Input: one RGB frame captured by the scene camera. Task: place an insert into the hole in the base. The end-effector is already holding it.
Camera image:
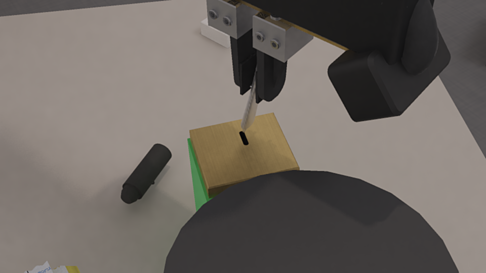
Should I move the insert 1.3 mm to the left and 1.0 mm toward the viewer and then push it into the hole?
No. Tilt the insert's top 12° to the left and 2° away from the viewer, pivoting on its tip. Twist it 38° anticlockwise, as seen from its top. Then make that move, and push it straight in.
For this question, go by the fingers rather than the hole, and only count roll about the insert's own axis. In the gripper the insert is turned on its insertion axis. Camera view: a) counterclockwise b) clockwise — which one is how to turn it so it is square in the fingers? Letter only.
b
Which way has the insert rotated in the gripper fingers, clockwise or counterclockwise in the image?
Counterclockwise
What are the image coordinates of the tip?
(245, 128)
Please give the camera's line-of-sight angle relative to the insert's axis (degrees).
45
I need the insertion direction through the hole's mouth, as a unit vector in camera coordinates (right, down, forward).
[0.02, 0.71, 0.70]
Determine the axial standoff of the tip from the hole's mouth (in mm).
6.2
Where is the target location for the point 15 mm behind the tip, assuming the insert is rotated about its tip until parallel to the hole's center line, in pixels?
(245, 106)
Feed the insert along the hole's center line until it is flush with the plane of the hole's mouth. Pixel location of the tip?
(246, 136)
